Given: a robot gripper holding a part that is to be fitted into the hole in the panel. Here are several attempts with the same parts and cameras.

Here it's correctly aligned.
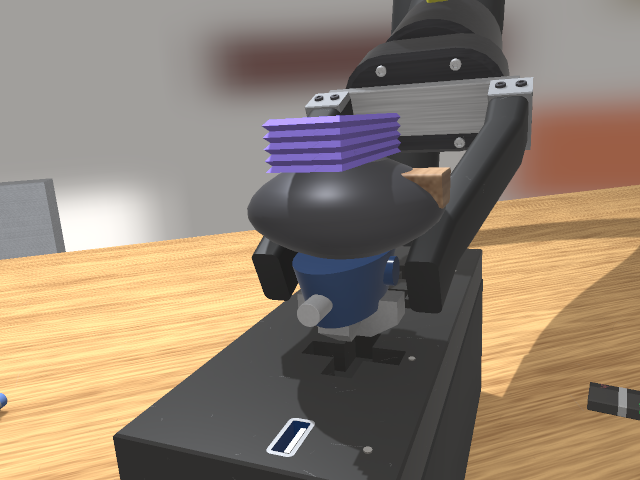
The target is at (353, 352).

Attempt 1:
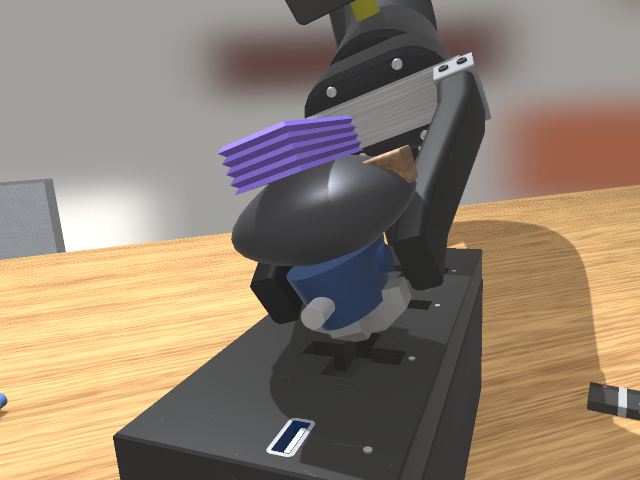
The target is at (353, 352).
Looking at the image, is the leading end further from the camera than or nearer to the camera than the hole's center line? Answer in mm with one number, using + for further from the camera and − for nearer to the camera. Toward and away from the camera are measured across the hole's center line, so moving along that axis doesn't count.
0.0

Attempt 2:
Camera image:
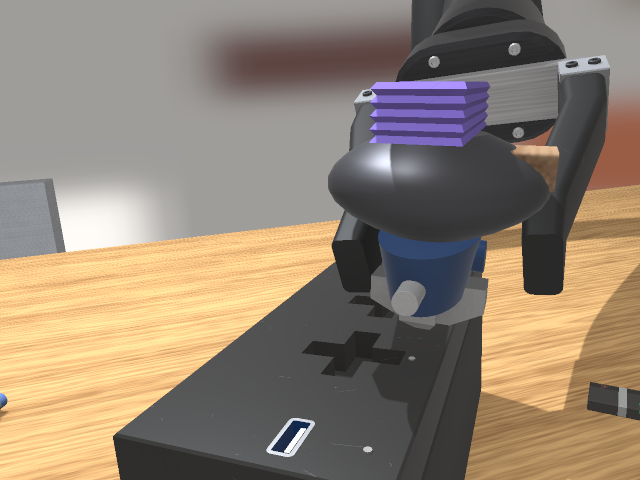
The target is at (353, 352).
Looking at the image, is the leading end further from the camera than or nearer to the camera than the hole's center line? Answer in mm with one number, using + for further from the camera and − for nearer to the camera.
-7.1

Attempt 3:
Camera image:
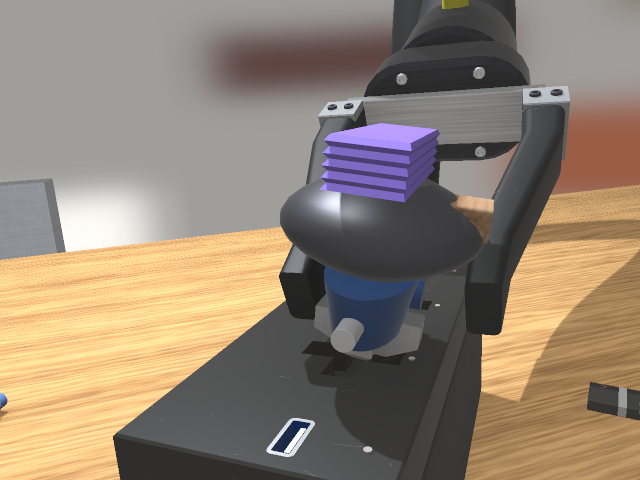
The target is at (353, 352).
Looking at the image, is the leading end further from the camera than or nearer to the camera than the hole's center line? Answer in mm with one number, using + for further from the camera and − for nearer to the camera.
-3.8

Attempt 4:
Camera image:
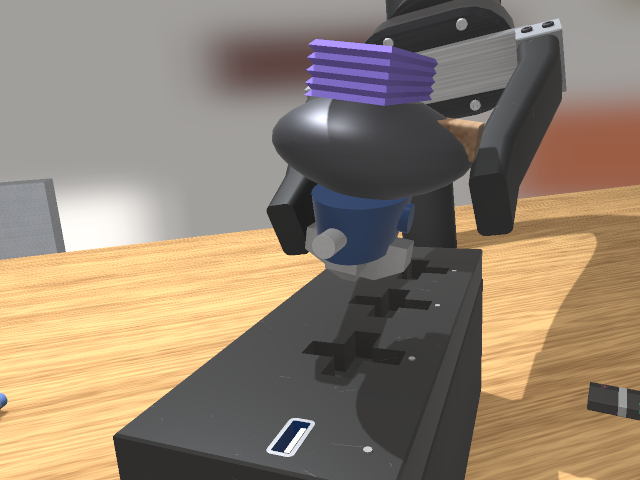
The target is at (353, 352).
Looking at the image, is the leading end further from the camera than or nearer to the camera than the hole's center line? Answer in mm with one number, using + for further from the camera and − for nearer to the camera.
4.9

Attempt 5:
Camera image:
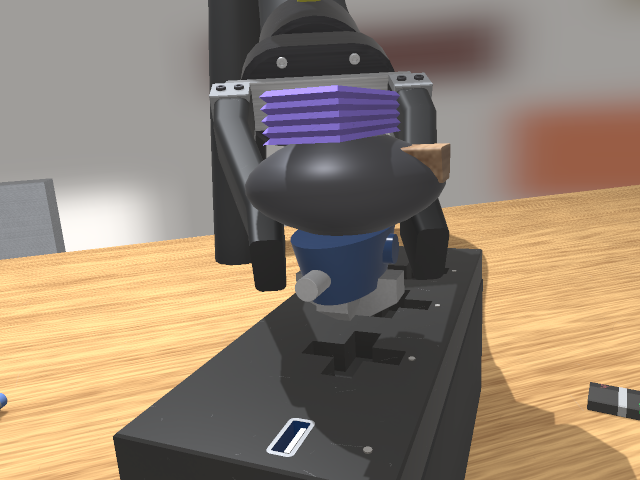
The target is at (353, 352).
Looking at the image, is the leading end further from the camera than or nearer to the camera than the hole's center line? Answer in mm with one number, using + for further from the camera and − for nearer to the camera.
0.1

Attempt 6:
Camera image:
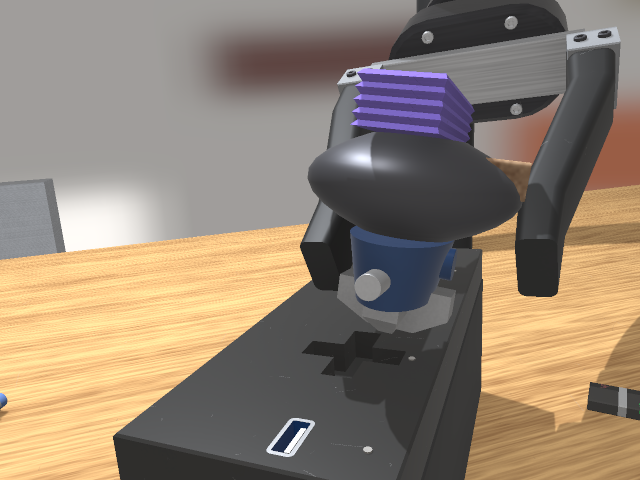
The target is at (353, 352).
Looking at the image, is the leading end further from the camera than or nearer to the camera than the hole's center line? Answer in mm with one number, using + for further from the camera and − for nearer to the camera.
-10.8

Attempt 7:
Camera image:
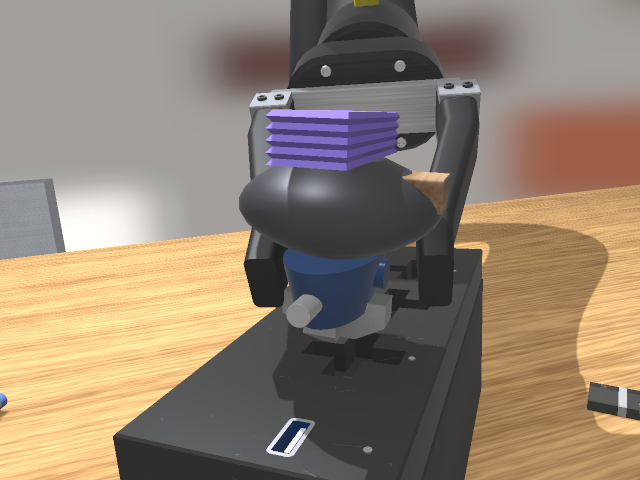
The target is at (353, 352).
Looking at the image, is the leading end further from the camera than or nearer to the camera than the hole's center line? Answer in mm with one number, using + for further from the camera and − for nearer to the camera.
-3.2
